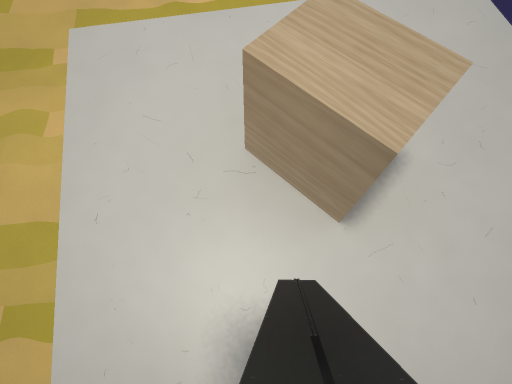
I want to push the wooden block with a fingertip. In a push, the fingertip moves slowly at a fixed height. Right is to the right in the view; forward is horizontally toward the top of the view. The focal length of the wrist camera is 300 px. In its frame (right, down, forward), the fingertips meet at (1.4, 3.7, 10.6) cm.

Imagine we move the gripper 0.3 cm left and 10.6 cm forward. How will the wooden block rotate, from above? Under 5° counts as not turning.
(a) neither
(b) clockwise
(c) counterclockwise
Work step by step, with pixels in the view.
The push goes from (295, 295) to (277, 71).
In the view, it goes mostly up.
The center of mass is at (334, 114).
The push's line passes left of the center of mass.
Pushing up, left of the center of mass, turns it clockwise.
Answer: b

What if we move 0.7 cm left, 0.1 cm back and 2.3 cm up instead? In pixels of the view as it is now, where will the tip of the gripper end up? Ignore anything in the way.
(280, 291)
